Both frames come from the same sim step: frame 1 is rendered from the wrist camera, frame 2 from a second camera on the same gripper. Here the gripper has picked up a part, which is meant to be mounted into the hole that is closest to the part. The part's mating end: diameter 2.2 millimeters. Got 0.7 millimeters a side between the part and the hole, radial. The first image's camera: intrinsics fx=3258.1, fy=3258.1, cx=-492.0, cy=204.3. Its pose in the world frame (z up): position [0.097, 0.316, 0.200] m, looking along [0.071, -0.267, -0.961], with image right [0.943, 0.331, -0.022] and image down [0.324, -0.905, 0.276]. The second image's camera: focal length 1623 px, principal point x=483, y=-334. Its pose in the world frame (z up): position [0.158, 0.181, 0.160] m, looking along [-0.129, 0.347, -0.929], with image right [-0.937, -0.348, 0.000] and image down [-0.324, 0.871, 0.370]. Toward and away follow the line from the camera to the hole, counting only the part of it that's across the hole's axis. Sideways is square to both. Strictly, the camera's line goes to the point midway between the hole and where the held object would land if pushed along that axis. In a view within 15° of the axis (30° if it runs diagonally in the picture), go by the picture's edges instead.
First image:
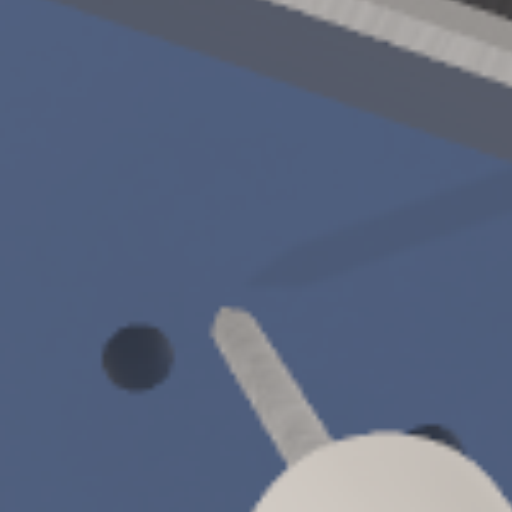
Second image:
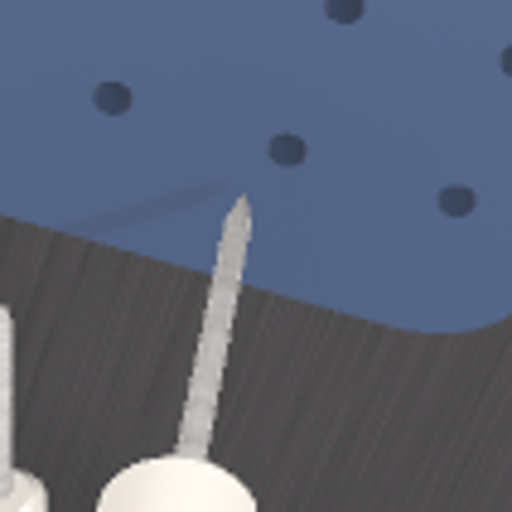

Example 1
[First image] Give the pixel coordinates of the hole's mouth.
x=138, y=357

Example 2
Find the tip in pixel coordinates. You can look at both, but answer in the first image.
x=222, y=310

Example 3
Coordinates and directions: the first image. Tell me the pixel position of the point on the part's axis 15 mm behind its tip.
x=284, y=411

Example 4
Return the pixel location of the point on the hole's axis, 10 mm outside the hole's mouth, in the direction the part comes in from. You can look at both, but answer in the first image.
x=172, y=424

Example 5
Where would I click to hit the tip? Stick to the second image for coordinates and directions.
x=243, y=196

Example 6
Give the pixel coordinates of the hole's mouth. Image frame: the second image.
x=287, y=150

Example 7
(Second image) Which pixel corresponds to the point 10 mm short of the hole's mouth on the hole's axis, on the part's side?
x=273, y=227

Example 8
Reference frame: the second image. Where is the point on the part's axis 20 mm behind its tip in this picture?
x=208, y=371

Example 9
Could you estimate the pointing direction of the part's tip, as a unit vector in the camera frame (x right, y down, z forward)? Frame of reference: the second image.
[0.00, -0.37, 0.93]

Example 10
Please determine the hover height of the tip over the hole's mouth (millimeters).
2.2

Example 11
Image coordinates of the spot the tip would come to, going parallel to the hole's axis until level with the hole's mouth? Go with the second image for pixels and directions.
x=247, y=179

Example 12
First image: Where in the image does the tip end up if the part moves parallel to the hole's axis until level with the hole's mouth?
x=214, y=297

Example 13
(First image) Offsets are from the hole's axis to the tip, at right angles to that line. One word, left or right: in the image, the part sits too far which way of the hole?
right

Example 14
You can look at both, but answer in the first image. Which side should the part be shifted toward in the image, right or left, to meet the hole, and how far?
Left, 4.8 mm

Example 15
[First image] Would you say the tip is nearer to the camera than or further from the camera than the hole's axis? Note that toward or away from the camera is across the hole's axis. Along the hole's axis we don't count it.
nearer

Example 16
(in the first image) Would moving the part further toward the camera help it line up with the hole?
No

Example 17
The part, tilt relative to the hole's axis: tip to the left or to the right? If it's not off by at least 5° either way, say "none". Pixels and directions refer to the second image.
none

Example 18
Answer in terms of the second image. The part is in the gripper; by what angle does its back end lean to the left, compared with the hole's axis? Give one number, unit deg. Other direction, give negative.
0
